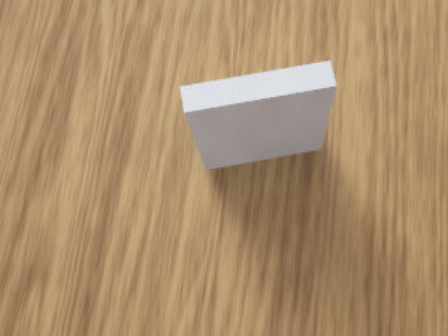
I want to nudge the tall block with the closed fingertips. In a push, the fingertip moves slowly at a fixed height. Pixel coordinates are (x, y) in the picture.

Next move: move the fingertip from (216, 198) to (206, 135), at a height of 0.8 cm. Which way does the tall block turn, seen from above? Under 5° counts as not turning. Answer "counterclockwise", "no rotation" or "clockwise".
clockwise
